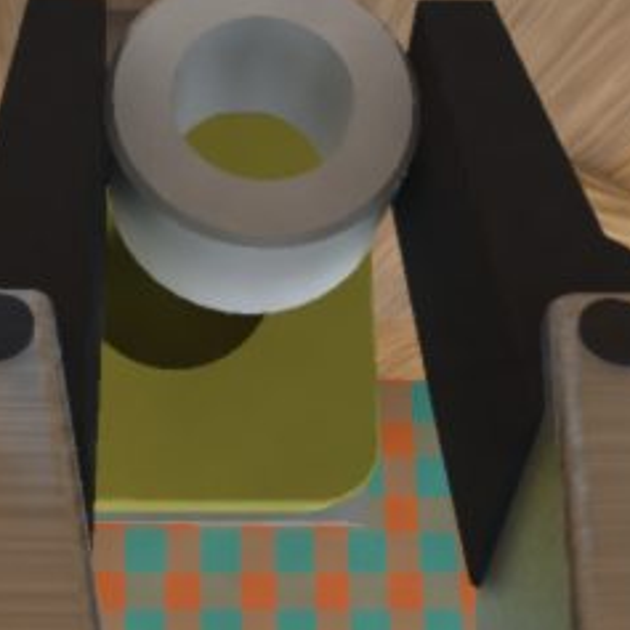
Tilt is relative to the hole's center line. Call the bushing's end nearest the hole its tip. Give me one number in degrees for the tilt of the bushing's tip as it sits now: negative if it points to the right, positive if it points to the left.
+2°

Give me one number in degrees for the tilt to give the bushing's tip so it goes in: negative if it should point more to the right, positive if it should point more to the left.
-2°

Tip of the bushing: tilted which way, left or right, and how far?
2° to the left

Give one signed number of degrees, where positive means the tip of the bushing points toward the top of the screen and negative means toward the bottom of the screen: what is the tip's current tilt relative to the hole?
-7

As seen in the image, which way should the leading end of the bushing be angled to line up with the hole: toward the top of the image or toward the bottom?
top

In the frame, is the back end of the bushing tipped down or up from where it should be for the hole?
up

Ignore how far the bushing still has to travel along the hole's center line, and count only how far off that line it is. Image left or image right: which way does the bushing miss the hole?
Image right

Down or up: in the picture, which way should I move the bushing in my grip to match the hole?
up
